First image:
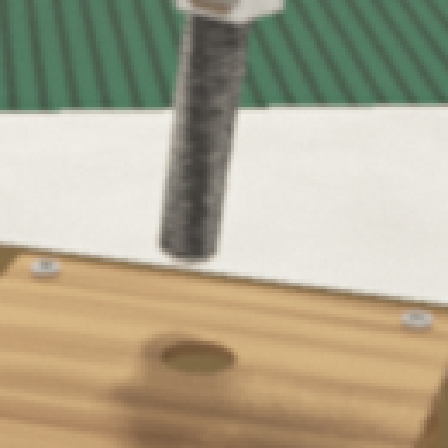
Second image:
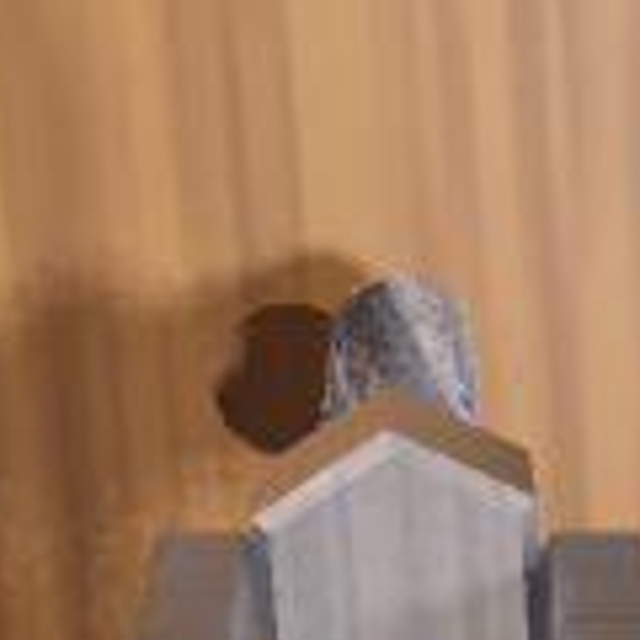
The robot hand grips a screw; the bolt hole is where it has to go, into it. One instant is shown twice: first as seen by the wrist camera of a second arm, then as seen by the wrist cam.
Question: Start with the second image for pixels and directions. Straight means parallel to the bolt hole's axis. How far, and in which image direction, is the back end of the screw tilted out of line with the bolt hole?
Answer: 4° to the left
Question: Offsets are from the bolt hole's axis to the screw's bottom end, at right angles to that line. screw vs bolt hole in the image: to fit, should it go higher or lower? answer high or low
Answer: low
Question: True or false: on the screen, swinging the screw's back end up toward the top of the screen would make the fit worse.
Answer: False
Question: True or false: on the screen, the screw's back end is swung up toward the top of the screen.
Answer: False
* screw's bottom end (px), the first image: (186, 249)
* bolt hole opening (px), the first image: (198, 357)
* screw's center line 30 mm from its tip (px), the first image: (217, 26)
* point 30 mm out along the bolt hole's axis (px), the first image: (205, 126)
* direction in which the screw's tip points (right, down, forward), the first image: [-0.11, 0.86, 0.51]
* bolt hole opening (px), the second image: (290, 381)
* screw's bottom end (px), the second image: (399, 341)
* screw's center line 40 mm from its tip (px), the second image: (399, 580)
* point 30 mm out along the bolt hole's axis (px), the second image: (312, 471)
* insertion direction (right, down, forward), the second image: [-0.07, -0.23, 0.97]
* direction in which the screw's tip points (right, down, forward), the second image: [0.00, -0.36, 0.93]
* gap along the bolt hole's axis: 11 mm
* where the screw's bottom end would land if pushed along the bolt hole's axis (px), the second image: (386, 314)
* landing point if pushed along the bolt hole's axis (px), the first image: (184, 333)
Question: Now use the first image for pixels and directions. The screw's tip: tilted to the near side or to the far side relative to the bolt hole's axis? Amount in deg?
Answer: far side, 6 degrees
